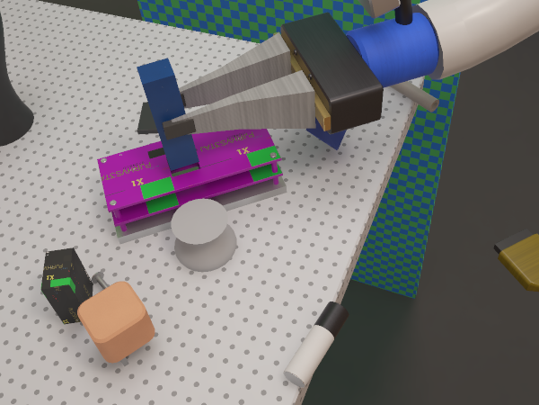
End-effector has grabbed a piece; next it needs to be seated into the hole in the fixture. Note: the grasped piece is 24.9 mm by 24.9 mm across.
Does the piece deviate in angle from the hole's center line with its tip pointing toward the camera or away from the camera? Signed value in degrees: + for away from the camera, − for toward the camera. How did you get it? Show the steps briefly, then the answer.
If it were straight, the piece would be seen about 45° from end-on
It's seen about 50° from end-on
Its upper end leans 50 - 45 = 5° away from the camera, so its tip points toward the camera
=> -5
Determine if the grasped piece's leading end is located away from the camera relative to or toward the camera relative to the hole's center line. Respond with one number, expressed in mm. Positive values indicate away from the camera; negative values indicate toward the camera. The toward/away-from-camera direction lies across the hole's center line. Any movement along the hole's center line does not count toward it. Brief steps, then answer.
Tip at (181, 157), hole at (183, 162)
Gap along the axis ≈ 10.0 mm
Pushed straight in, it lands at (184, 165)
Its miss has a component of 2.4 px toward the camera
Scale that way ≈ 0.83 px/mm
Offset = 2.4 / 0.83 = 2.9 mm
=> -2.9
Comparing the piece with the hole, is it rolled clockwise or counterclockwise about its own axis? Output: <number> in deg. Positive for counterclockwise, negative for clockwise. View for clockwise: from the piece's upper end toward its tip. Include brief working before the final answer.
Across its tip, its midline runs from (167, 161) to (195, 152)
Matched to the hole, that would run from (167, 161) to (195, 152)
So it's rolled about 0°
=> 0
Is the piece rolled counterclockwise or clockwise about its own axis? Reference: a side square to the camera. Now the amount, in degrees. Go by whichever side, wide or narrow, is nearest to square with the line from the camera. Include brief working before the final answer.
Across its tip, its midline runs from (167, 161) to (195, 152)
Square to the camera, that would run from (167, 161) to (196, 152)
So it's rolled about 1° counterclockwise
=> counterclockwise, 1°
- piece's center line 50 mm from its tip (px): (167, 110)
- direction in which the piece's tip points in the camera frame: [0.13, 0.69, 0.71]
